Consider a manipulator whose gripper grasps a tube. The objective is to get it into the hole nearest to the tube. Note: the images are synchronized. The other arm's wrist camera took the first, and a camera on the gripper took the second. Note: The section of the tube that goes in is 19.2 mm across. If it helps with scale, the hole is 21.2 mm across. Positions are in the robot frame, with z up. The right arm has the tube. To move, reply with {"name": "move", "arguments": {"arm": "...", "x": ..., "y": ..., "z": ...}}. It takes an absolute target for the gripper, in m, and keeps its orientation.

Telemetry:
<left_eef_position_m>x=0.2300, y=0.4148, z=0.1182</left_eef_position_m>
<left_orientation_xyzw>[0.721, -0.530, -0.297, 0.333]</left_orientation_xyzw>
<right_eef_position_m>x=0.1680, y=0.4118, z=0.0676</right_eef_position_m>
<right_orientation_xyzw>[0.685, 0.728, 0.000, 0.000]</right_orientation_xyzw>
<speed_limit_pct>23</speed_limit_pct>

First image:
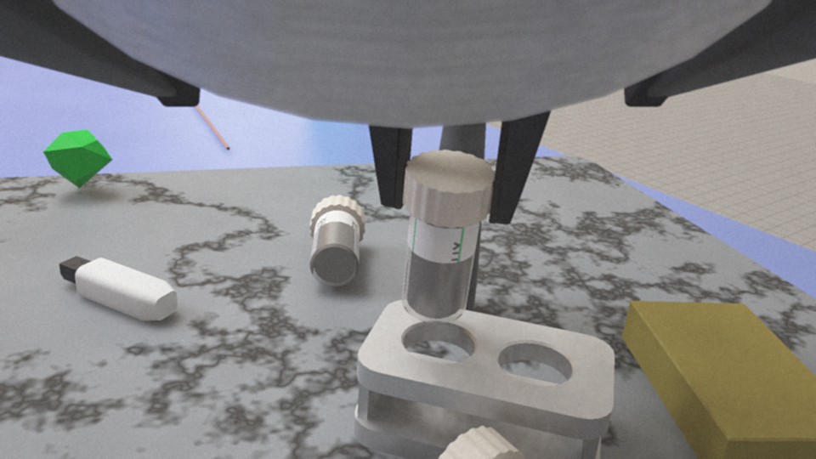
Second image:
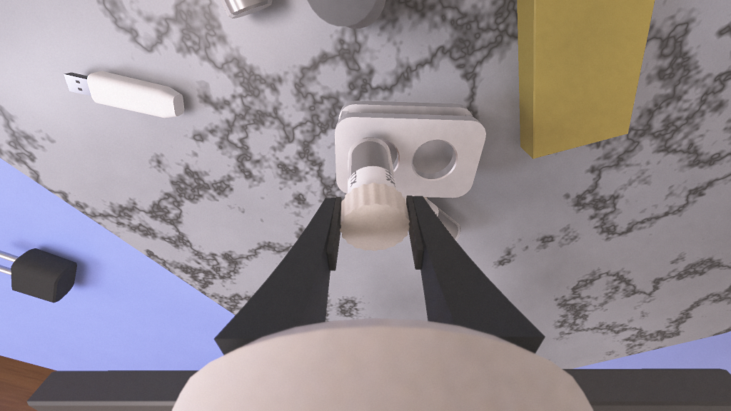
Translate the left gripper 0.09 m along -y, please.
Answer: {"name": "move", "arguments": {"arm": "left", "x": 0.2300, "y": 0.3248, "z": 0.1182}}
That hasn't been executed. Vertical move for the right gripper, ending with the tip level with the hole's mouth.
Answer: {"name": "move", "arguments": {"arm": "right", "x": 0.1680, "y": 0.4118, "z": 0.0595}}
